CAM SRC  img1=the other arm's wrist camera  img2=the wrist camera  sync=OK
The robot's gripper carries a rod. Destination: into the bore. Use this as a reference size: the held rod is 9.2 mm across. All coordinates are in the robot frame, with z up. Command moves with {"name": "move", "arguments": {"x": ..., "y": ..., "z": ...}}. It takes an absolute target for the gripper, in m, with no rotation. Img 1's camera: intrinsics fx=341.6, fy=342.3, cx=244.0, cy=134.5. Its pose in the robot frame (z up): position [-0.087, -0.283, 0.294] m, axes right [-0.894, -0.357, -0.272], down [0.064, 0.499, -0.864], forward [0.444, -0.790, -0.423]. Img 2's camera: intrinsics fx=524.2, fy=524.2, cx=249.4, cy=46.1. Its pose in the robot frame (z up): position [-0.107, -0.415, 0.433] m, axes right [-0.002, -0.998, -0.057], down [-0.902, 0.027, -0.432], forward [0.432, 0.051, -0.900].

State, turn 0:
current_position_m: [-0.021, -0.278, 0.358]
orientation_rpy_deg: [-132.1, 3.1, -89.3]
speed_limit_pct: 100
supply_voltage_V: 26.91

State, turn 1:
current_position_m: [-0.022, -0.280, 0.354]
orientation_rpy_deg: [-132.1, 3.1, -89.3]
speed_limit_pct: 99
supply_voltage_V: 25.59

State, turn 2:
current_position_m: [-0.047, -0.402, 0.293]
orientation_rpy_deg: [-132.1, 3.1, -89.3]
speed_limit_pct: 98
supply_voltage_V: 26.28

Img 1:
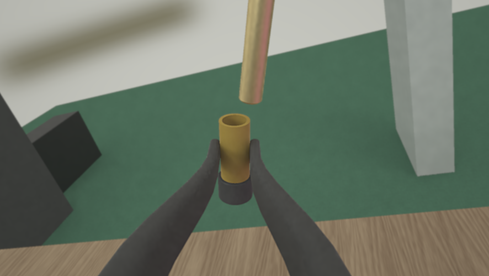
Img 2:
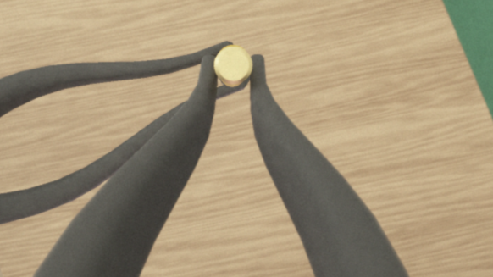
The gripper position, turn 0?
[-0.021, -0.278, 0.358]
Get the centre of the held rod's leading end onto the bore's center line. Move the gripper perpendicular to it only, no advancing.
{"name": "move", "arguments": {"x": -0.040, "y": -0.402, "z": 0.295}}
